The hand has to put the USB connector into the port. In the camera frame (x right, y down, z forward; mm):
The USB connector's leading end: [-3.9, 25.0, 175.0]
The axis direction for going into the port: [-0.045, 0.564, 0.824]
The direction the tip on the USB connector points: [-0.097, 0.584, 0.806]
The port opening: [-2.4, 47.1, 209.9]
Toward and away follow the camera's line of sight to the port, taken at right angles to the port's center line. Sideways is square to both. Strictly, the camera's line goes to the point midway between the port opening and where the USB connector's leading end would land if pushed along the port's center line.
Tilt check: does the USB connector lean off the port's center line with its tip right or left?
left
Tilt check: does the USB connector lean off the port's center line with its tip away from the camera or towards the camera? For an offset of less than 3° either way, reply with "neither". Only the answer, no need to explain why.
neither
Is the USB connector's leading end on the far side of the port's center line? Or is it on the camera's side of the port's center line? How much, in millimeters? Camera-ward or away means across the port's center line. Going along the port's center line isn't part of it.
1.7 mm to the camera's side
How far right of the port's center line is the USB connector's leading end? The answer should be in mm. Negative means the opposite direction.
-3.4
